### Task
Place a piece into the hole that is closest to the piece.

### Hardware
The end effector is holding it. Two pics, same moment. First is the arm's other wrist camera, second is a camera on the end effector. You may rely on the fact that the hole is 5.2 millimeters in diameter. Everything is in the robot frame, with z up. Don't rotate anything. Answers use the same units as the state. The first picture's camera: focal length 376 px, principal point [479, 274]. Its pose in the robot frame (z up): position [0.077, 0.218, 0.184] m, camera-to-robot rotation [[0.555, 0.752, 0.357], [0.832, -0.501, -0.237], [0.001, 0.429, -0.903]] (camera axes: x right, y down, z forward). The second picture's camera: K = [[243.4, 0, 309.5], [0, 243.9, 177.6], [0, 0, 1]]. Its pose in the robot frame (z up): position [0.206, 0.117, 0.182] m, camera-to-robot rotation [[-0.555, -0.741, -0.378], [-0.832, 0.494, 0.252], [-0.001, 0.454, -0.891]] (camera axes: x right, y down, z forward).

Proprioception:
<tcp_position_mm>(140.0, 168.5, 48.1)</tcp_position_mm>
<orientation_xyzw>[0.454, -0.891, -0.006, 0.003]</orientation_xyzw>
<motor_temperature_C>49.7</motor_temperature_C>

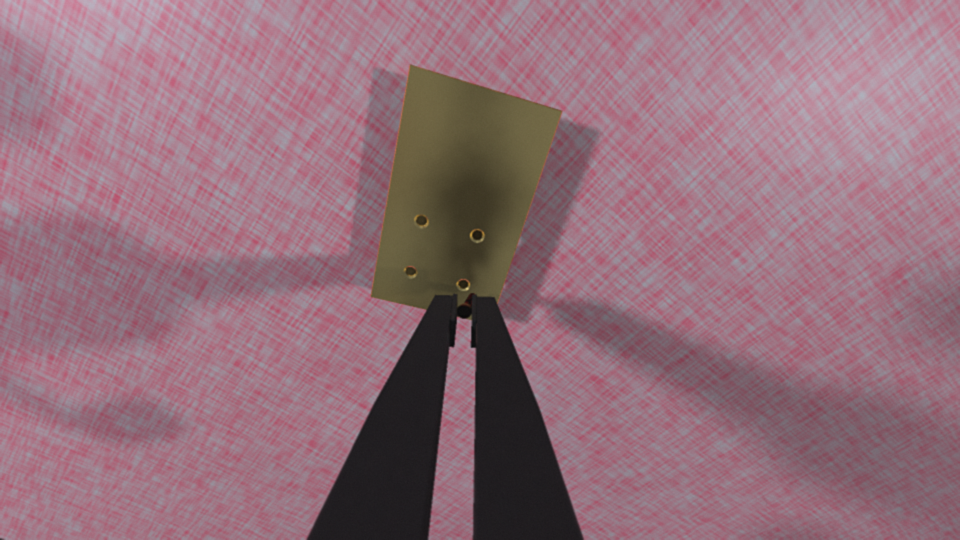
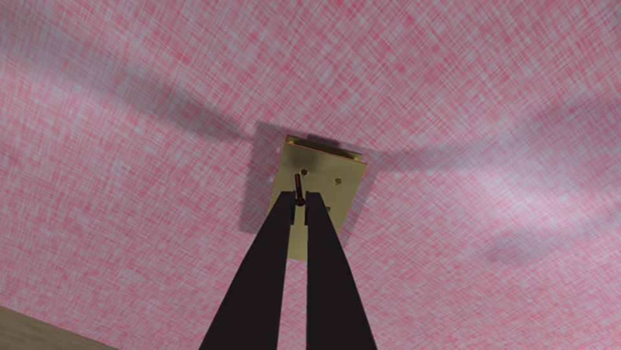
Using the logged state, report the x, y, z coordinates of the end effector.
(140.0, 168.5, 48.1)
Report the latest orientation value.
[0.454, -0.891, -0.006, 0.003]
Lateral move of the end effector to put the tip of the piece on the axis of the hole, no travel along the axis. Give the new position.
(135.7, 165.7, 48.1)
